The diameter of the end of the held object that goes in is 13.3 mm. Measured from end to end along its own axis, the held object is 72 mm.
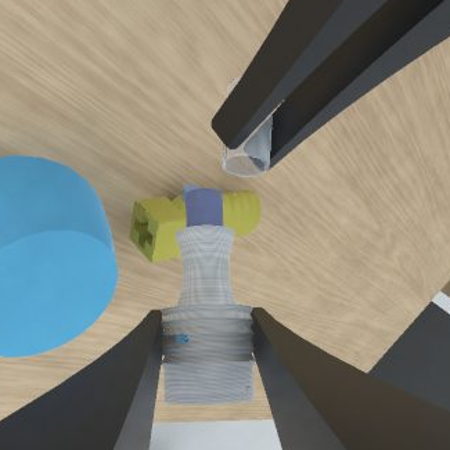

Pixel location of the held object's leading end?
(204, 194)
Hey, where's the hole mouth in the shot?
(245, 166)
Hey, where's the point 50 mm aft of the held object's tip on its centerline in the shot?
(207, 333)
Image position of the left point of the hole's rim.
(224, 164)
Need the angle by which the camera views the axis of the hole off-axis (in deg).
62 degrees
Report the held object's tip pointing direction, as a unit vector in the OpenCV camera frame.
[-0.03, -0.98, 0.20]
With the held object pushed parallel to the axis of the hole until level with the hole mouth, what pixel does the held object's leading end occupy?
(206, 167)
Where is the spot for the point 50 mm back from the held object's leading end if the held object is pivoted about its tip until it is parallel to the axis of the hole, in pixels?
(189, 332)
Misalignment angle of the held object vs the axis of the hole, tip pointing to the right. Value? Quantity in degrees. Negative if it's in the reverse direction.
-7
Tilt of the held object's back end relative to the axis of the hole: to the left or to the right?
right
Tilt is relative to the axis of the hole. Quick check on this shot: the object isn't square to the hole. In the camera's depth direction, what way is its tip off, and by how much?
Toward the camera, 3°
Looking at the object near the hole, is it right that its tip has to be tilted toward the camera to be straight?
No
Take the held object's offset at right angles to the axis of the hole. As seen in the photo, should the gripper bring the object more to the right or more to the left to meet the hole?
It should bring it more to the right.
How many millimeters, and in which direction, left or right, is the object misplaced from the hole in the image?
13.8 mm, left
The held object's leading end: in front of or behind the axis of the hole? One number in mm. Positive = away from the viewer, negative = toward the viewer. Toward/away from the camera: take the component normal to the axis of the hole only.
3.8
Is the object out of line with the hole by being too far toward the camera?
No
